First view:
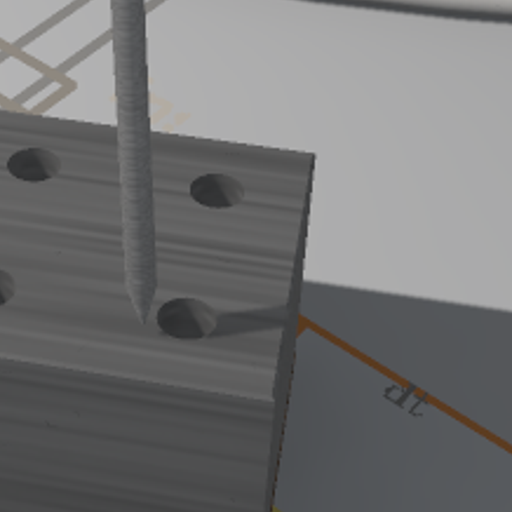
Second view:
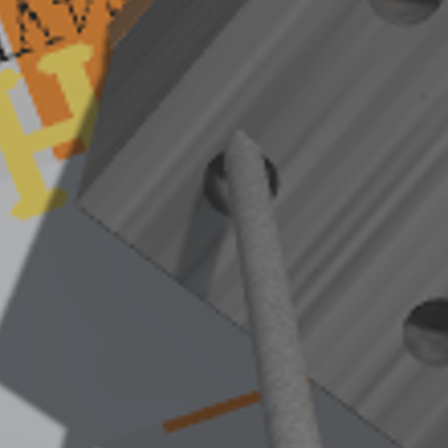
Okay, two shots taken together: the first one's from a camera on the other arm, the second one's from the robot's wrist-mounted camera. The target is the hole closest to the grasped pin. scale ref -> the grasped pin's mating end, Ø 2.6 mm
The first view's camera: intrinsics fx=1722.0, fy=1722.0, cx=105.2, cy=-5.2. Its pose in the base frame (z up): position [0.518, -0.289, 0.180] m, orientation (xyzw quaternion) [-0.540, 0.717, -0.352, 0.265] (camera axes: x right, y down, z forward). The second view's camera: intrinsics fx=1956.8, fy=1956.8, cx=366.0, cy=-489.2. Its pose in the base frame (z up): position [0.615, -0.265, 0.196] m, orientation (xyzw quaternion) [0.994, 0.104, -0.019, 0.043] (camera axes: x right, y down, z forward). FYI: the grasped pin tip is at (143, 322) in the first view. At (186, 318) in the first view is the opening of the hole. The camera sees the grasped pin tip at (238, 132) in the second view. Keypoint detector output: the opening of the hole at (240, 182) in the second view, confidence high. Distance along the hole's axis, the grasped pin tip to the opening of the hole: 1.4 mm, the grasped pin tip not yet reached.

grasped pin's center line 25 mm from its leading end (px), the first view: (130, 62)
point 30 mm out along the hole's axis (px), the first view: (204, 25)
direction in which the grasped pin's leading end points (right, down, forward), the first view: [0.05, 0.89, 0.45]
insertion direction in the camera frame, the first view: [-0.02, 0.84, 0.54]
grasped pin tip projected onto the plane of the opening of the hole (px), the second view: (239, 122)
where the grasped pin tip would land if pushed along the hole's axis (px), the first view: (142, 334)

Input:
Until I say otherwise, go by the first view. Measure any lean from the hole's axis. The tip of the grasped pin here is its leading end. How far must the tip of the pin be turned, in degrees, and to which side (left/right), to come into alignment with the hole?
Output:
4.2 degrees, left

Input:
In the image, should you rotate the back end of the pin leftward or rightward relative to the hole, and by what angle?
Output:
Rightward, 4.2°

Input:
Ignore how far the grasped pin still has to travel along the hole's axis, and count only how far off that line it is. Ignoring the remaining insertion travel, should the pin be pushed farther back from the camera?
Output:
Yes.

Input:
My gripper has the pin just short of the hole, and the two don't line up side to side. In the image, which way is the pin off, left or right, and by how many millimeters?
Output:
Left, 3.7 mm

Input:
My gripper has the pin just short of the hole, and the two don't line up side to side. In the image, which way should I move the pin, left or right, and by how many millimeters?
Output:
Right, 3.7 mm

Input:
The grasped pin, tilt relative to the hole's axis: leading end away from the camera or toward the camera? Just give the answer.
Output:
toward

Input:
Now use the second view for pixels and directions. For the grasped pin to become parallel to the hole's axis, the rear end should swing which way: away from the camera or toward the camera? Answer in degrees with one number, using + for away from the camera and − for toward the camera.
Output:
1.5

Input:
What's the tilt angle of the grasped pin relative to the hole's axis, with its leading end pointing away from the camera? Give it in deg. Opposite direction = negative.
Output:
1.5
